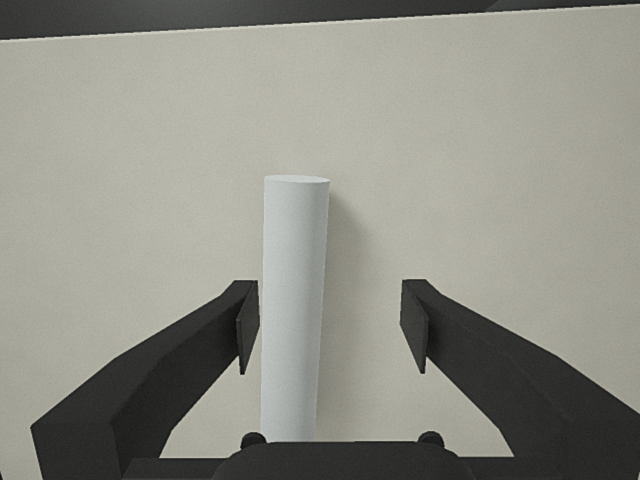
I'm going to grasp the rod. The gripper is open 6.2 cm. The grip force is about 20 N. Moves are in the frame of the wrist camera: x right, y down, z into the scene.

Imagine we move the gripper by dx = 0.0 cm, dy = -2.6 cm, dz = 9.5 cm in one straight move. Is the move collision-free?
No

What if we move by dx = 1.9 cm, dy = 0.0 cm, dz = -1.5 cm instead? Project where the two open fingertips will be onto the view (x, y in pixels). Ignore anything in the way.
(301, 309) and (456, 308)

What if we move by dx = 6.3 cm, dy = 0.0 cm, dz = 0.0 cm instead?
(401, 302) and (542, 302)
